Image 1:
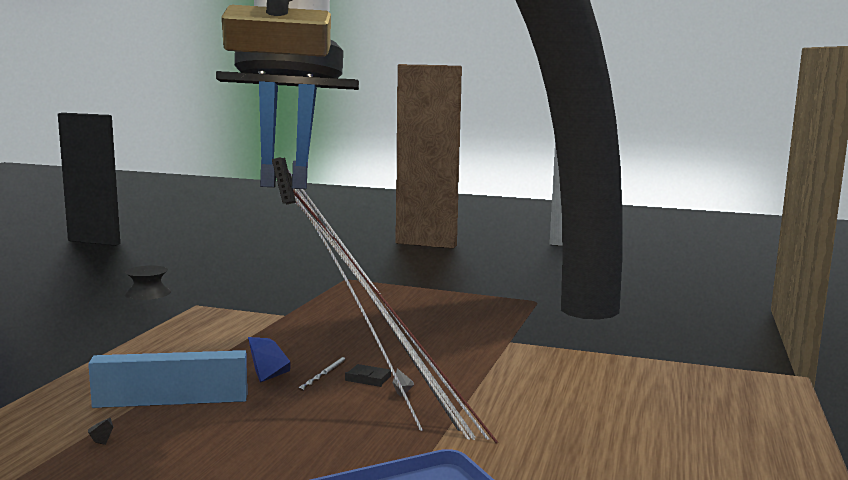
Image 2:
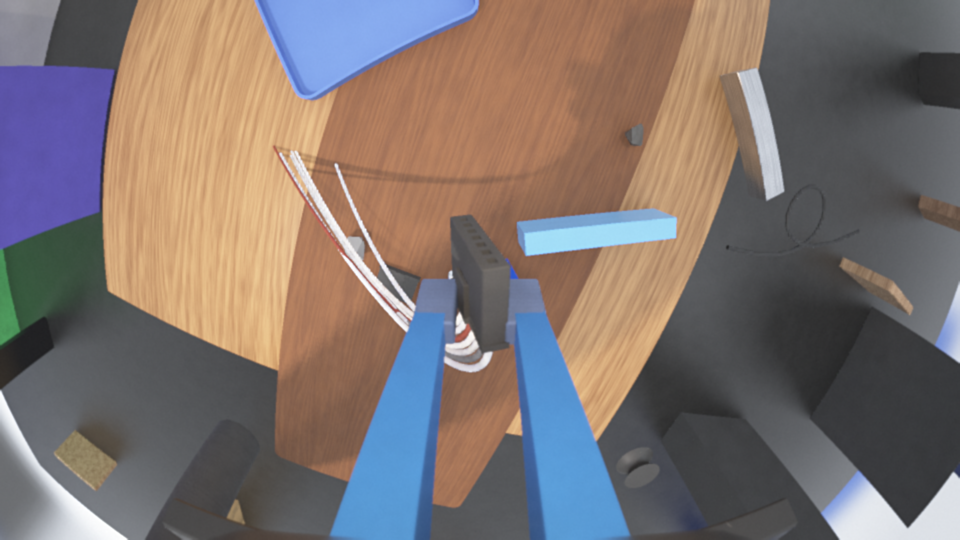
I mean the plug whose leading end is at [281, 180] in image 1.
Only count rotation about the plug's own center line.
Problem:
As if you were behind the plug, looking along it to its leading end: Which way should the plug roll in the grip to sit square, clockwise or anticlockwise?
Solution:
Anticlockwise
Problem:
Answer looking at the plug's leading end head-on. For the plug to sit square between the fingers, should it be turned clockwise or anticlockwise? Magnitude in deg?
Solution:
17° clockwise
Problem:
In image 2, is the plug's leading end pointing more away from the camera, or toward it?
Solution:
Toward
